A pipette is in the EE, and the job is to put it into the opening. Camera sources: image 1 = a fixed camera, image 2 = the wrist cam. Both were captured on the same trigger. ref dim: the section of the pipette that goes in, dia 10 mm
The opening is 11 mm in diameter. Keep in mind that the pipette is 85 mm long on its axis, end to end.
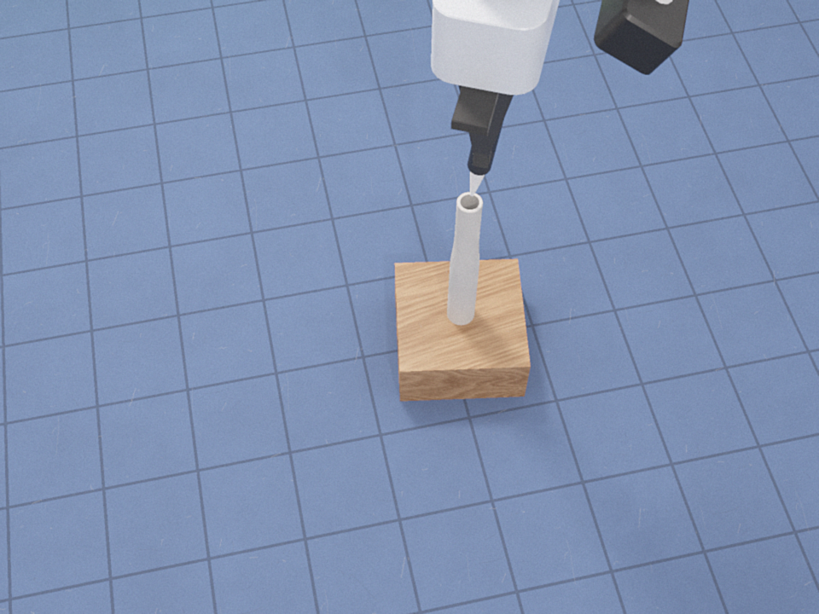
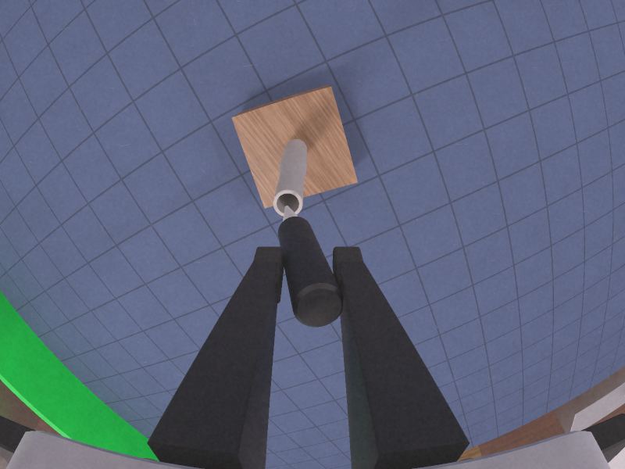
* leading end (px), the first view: (472, 194)
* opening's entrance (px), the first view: (469, 202)
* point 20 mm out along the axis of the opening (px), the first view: (471, 179)
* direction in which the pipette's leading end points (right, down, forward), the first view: [-0.06, 0.38, 0.92]
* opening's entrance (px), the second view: (287, 203)
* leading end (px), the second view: (286, 207)
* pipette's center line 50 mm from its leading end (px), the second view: (300, 250)
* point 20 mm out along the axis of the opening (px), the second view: (285, 220)
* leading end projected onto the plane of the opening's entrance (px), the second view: (287, 202)
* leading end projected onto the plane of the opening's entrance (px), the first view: (471, 202)
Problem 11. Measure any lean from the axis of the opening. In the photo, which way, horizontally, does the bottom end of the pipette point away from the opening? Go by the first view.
Left
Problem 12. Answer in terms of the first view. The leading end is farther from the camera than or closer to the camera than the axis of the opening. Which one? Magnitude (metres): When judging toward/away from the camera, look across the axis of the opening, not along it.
closer, 0.0001 m
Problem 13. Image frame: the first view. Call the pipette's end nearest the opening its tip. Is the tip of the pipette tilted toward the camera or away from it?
away
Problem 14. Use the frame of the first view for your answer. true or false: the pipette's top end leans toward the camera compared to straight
true
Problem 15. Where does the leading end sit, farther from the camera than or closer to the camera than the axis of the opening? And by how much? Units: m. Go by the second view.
closer, 0.0009 m
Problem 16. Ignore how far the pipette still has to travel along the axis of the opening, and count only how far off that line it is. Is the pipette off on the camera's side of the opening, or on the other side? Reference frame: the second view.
the camera's side
